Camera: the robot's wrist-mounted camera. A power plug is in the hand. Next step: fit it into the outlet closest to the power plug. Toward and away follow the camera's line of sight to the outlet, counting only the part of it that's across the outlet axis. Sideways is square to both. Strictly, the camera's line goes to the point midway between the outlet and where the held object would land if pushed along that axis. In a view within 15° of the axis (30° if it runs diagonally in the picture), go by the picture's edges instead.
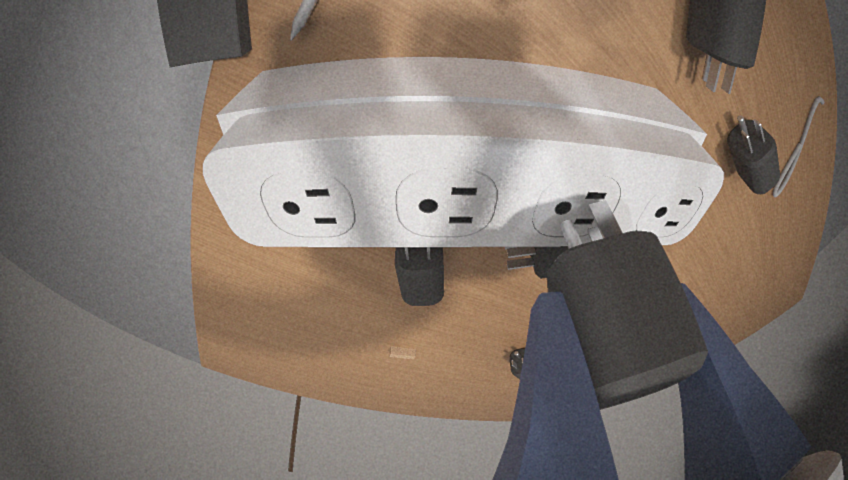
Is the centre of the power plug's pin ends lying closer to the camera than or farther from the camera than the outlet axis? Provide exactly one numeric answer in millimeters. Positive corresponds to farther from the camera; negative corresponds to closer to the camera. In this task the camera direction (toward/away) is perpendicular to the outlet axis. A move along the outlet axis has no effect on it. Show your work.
Tip at (582, 219), outlet at (577, 208)
Gap along the axis ≈ 5.4 mm
Pushed straight in, it lands at (577, 208)
Its miss has a component of 0.6 px closer to the camera
Scale that way ≈ 1.86 px/mm
Offset = 0.6 / 1.86 = 0.3 mm
Final answer: -0.3
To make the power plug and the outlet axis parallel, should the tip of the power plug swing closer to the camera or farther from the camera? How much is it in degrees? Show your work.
Tip at (582, 219)
50 mm back along its center line: (633, 360)
If it were straight, that would be at (632, 359)
The difference has a component of 1.0 px farther from the camera
At about 0.82 px/mm, that's 1.0 / 0.82 = 1.2 mm
Its rear end leans asin(1.2 / 50) = 1° that way, so its tip points closer to the camera
Final answer: Farther, 1 degree
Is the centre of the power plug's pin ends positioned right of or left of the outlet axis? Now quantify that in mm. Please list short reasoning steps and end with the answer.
Tip at (582, 219), outlet at (577, 208)
Gap along the axis ≈ 5.4 mm
Pushed straight in, it lands at (577, 208)
Its miss has a component of 0.3 px left
Scale that way ≈ 2.76 px/mm
Offset = 0.3 / 2.76 = 0.1 mm
Final answer: Left, 0.1 mm
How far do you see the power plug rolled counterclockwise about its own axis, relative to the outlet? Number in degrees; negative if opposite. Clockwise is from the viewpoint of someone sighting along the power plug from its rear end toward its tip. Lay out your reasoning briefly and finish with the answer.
Across its tip, its midline runs from (560, 225) to (603, 213)
Matched to the outlet, that would run from (561, 219) to (601, 219)
So it's rolled about 20° counterclockwise
Final answer: 20
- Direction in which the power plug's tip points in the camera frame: [-0.02, -0.76, 0.64]
